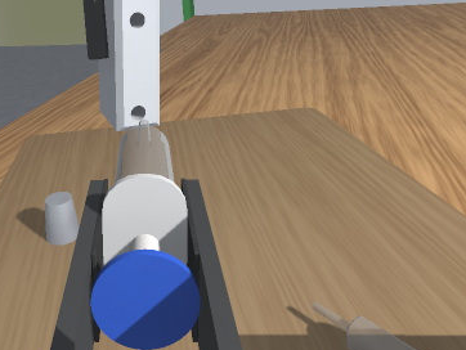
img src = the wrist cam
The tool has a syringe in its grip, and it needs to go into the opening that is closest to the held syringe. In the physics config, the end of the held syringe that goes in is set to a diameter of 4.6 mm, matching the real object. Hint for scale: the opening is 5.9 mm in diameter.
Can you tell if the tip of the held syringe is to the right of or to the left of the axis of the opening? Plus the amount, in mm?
right, 0.3 mm
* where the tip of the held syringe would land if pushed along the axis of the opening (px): [139, 118]
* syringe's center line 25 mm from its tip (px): [144, 153]
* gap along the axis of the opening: 5.4 mm
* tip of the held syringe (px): [144, 123]
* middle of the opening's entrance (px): [138, 113]
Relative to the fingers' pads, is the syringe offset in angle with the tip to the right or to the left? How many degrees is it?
0°
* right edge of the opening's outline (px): [145, 112]
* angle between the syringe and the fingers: 0°
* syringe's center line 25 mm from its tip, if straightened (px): [171, 151]
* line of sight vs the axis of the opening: 28°
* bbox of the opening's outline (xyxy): [130, 105, 145, 120]
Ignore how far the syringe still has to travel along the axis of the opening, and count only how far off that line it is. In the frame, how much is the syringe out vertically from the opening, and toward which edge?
2.3 mm, toward the bottom edge
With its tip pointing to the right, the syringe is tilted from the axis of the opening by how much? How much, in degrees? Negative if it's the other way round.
20
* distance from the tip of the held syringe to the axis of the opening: 2.3 mm
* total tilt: 20°
